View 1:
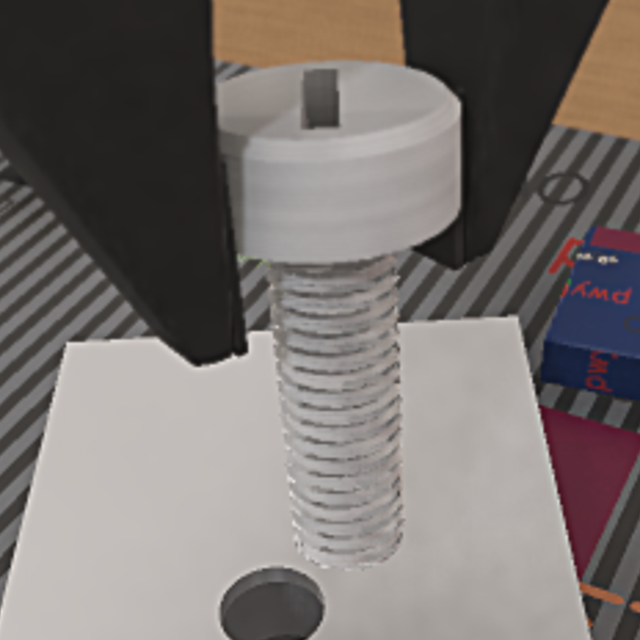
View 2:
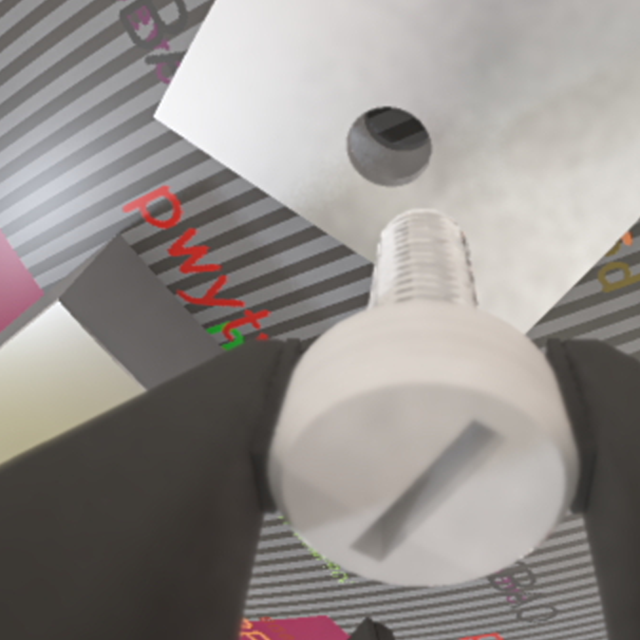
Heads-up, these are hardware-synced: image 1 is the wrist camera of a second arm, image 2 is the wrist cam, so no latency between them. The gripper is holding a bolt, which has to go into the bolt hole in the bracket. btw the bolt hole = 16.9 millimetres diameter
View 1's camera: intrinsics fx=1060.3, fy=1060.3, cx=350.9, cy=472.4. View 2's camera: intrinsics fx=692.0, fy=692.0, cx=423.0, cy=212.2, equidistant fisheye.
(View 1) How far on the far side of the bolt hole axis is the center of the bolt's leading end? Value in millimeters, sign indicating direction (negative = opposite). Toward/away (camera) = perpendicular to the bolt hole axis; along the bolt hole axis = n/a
-5

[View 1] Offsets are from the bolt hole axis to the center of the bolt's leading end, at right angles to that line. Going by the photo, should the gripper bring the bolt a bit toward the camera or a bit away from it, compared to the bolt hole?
A bit away from the camera, 5 mm.

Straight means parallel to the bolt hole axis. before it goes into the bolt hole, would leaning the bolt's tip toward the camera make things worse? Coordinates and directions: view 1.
yes

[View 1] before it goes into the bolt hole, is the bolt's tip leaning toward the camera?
yes

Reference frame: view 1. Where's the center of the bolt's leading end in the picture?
(349, 536)

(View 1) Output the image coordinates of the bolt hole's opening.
(271, 608)

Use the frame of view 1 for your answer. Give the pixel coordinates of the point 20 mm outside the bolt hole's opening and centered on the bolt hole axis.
(257, 525)

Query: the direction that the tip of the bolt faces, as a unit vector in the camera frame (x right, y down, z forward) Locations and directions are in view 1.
[0.05, 0.80, 0.59]

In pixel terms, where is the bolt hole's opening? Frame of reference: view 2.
(388, 147)

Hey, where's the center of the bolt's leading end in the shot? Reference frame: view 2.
(423, 249)

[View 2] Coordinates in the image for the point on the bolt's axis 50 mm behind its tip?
(423, 424)

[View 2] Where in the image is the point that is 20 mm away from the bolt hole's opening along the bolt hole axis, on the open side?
(371, 191)

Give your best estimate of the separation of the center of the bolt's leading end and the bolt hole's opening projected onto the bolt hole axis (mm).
20 mm

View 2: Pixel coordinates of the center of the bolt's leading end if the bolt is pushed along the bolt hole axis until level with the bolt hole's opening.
(433, 198)

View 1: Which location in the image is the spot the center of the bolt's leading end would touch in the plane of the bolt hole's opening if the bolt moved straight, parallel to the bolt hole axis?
(356, 622)
